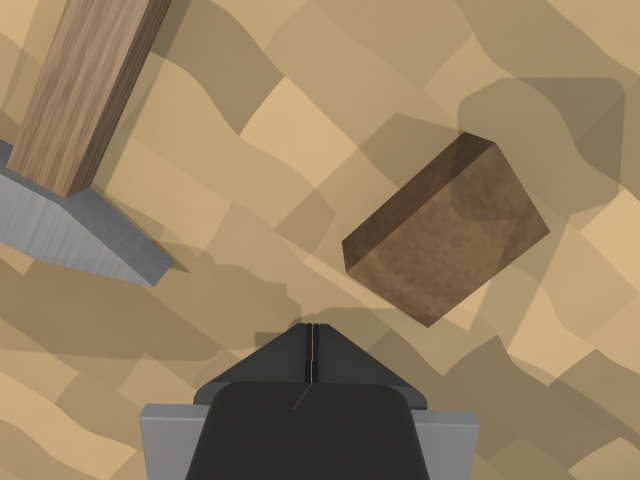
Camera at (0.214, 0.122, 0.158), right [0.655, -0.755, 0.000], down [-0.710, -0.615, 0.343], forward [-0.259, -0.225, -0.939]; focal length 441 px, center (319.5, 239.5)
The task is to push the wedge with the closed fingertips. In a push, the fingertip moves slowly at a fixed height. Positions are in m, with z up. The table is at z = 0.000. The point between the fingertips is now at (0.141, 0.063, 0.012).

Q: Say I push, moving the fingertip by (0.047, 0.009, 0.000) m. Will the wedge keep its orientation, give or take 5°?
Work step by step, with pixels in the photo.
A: The push goes from (312, 340) to (378, 239).
In the photo, it goes mostly up.
The center of mass is at (439, 231).
The push's line passes left of the center of mass.
Pushing up, left of the center of mass, turns it clockwise.
Answer: No.

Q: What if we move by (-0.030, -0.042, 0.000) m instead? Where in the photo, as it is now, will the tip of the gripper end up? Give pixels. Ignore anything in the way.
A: (342, 442)
